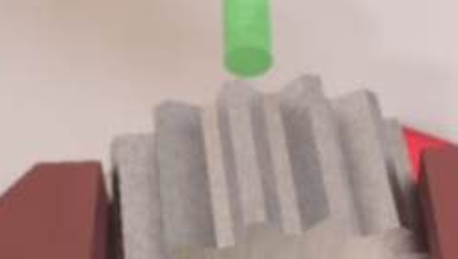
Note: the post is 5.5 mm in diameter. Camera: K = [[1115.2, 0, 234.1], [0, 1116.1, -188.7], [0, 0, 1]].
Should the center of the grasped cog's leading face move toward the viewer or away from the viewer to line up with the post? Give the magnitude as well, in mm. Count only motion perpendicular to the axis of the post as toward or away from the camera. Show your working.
Leading end at [252, 158], post at [248, 61]
Gap along the axis ≈ 13.7 mm
Pushed straight on, it lands at [248, 53]
Its miss has a component of 8.9 px toward the viewer
Scale that way ≈ 5.89 px/mm
Offset = 8.9 / 5.89 = 1.5 mm
So: away, 1.5 mm
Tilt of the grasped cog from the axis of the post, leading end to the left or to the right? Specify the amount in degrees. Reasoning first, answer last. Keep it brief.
Leading end at [252, 158]
10 mm back along its center line: [267, 255]
If it were straight, that would be at [255, 250]
The difference has a component of 11.9 px to the right
At about 10.57 px/mm, that's 11.9 / 10.57 = 1.1 mm
Its tail end leans asin(1.1 / 10) = 6° that way, so its leading end points to the left
So: left, 6 degrees
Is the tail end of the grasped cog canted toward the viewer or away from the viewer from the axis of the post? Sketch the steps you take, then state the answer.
Leading end at [252, 158]
10 mm back along its center line: [267, 255]
If it were straight, that would be at [255, 250]
The difference has a component of 6.8 px away from the viewer
At about 5.8 px/mm, that's 6.8 / 5.8 = 1.2 mm
Its tail end leans asin(1.2 / 10) = 7° that way, so its leading end points toward the viewer
So: away
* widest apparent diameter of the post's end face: 49 px
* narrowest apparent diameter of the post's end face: 32 px
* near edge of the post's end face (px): [247, 45]
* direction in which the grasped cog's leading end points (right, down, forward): [-0.13, -0.69, 0.71]
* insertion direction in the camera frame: [-0.02, -0.61, 0.79]
